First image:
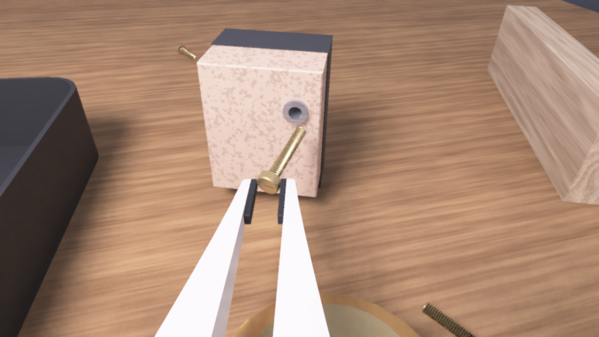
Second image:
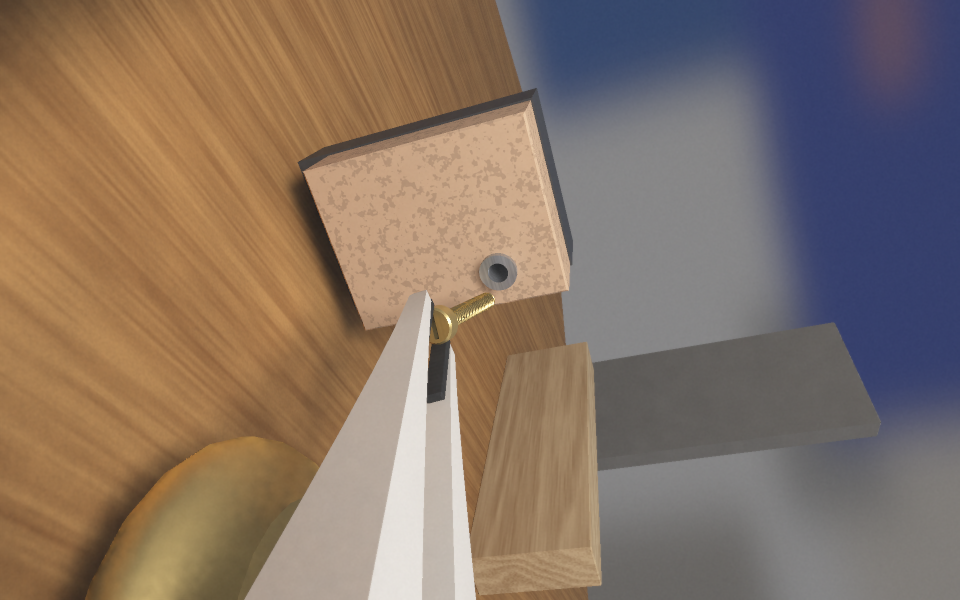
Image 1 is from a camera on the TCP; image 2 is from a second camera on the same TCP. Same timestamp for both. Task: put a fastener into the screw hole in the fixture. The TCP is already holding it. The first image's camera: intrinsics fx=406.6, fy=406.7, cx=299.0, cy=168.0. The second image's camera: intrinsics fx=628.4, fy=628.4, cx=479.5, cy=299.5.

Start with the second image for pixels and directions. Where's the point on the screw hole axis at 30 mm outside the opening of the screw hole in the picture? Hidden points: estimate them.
(484, 317)
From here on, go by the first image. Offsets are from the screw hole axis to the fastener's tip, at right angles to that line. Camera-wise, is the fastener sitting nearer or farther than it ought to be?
farther
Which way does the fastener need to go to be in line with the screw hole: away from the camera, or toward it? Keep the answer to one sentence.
It needs to go toward the camera.
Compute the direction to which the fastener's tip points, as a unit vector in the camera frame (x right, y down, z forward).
[0.40, -0.70, 0.60]
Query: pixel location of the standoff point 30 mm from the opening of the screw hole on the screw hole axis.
(283, 149)
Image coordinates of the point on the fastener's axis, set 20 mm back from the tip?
(281, 162)
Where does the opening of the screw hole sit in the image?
(295, 113)
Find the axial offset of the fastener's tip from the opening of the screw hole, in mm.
9.5
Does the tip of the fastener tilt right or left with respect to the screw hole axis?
Right
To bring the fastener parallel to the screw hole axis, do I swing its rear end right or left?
Right
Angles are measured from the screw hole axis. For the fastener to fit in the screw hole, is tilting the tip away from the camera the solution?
Yes
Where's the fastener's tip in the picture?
(301, 130)
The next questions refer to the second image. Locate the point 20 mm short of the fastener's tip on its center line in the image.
(457, 315)
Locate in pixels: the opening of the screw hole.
(497, 273)
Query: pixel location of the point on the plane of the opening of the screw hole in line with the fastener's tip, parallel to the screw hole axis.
(491, 287)
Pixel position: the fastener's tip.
(487, 300)
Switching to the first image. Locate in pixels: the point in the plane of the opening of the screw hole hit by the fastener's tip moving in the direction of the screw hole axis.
(304, 120)
